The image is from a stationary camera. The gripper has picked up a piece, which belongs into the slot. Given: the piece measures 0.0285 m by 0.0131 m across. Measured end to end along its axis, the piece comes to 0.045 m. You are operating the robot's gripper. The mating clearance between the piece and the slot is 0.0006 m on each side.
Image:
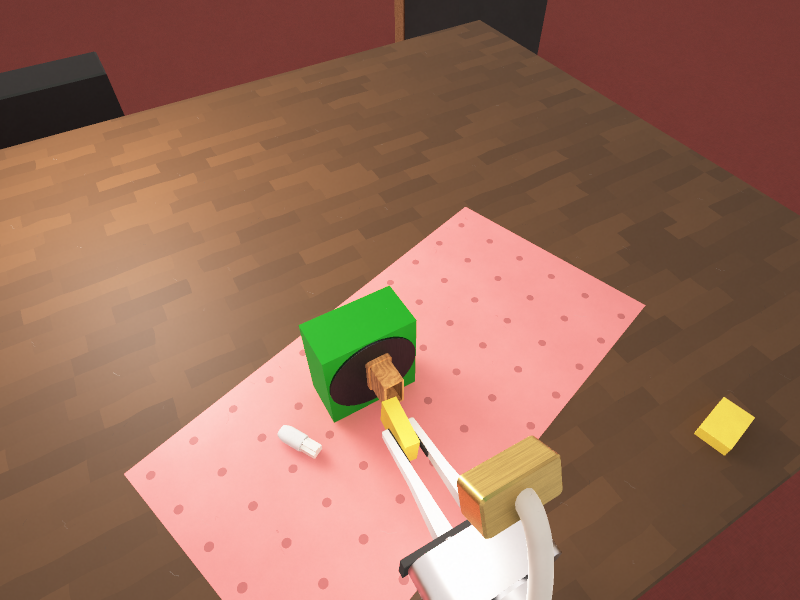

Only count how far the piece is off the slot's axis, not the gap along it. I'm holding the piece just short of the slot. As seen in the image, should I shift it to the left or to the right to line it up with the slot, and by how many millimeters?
To the right, 10.4 mm

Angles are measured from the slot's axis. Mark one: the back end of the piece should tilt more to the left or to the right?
right

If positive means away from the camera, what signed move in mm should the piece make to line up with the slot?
-10.0 mm
